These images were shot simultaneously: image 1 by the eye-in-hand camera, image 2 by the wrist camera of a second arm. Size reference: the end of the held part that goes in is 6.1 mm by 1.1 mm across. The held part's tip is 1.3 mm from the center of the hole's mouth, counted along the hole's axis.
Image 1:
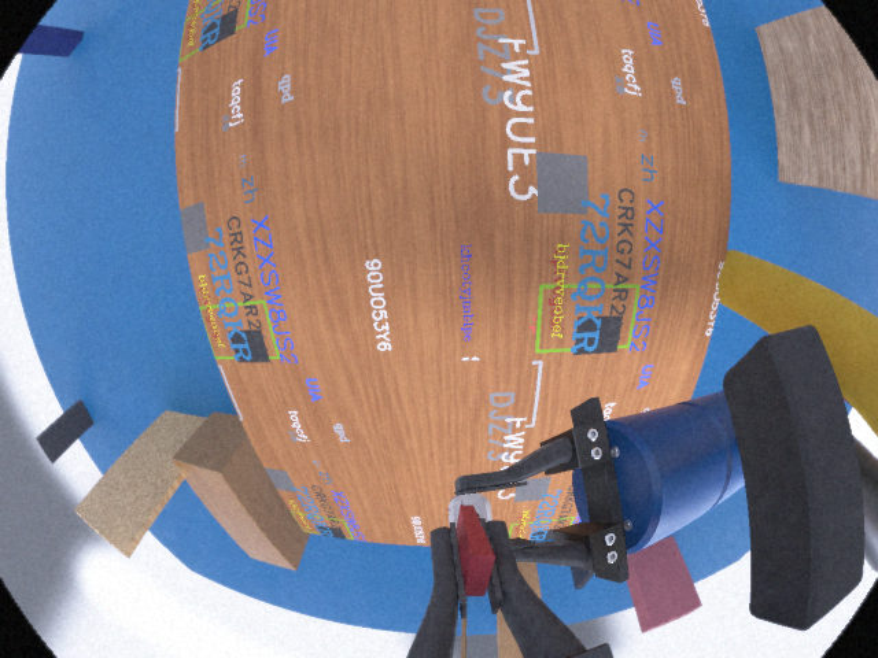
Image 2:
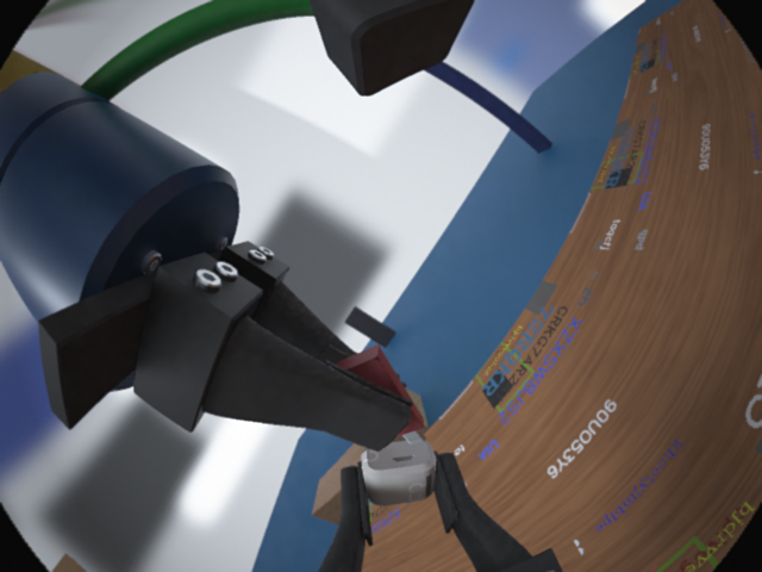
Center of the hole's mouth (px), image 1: [477, 520]
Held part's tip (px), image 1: [461, 507]
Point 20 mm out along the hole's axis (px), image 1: [482, 527]
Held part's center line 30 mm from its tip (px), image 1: [474, 558]
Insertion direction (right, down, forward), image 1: [0.05, 0.49, 0.87]
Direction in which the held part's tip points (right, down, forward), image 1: [-0.05, 0.05, 1.00]
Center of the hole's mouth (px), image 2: [403, 458]
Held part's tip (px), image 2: [418, 442]
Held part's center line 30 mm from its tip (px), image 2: [369, 382]
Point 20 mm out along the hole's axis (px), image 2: [401, 410]
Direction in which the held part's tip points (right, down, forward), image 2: [0.50, 0.82, 0.27]
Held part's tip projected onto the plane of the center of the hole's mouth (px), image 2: [418, 445]
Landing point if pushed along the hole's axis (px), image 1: [461, 507]
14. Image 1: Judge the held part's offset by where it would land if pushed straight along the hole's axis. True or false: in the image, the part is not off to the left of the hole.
False
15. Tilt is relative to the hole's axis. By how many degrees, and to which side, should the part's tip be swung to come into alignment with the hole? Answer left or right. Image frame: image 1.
5 degrees, right
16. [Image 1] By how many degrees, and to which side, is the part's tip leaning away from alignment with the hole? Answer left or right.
5 degrees, left
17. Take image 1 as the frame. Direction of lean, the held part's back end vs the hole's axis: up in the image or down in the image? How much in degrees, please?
Down, 26°
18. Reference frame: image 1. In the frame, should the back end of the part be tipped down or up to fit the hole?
up
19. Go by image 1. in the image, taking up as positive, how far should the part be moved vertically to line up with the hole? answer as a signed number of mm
-5.3 mm
